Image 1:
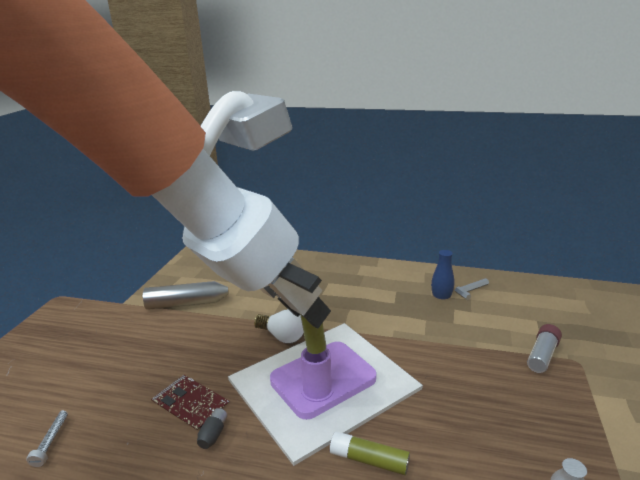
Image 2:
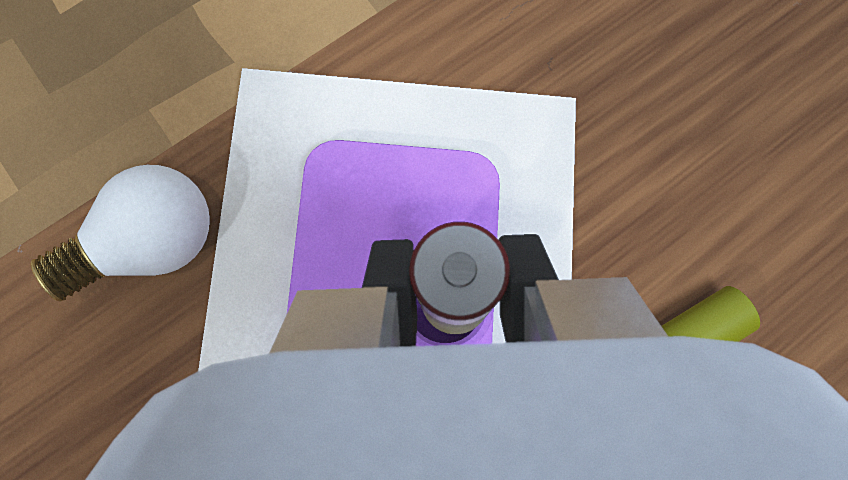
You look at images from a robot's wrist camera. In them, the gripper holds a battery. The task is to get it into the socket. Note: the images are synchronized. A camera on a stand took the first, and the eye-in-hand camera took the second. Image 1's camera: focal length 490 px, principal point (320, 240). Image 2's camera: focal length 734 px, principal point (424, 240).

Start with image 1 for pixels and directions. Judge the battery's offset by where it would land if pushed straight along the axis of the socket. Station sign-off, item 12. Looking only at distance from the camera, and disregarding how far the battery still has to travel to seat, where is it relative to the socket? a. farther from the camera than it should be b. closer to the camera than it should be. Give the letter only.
b
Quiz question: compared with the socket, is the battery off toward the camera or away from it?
Toward it
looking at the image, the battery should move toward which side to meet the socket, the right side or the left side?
the left side
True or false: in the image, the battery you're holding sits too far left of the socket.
False
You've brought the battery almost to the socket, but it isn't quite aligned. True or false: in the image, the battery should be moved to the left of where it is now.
True
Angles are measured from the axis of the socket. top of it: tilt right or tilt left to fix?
right
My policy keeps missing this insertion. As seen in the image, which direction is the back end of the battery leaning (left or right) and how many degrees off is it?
Left, 6 degrees
